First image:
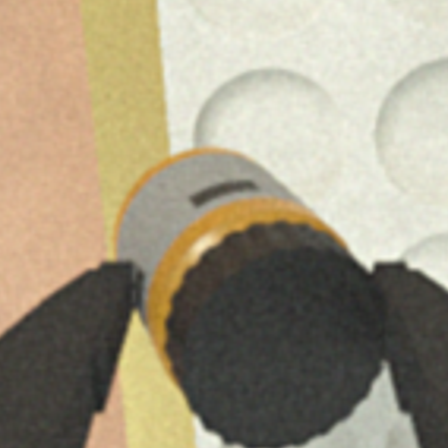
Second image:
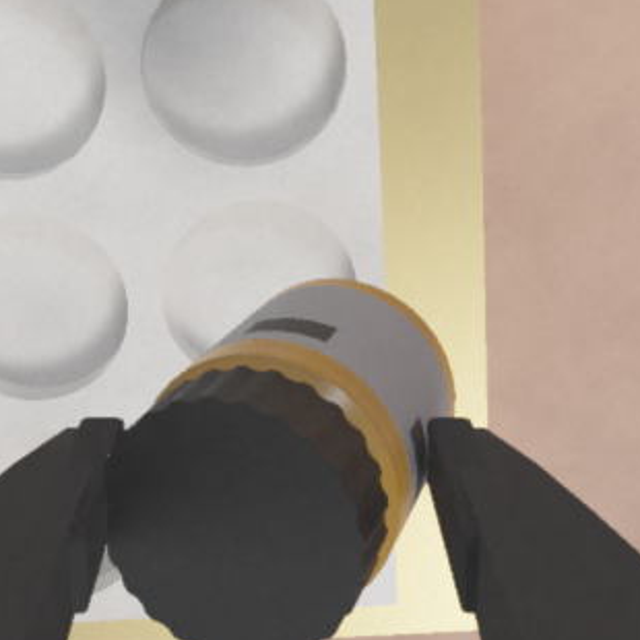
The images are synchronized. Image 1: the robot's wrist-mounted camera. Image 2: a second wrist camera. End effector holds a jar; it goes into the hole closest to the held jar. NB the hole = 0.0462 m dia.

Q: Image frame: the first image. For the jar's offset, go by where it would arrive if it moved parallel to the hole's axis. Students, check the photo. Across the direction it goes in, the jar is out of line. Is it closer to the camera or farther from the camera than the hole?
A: Farther
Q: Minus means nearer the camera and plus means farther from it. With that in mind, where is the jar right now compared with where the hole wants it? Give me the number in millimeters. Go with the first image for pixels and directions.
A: +3.7 mm
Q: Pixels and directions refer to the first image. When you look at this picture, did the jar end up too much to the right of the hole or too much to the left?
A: left
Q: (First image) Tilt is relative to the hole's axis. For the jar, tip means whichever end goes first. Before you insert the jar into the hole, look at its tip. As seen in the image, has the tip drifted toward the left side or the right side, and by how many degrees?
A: The left side, 20 degrees
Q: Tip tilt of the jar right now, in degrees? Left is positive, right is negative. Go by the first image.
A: +20°
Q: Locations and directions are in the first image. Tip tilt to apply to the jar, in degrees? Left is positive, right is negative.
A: -20°
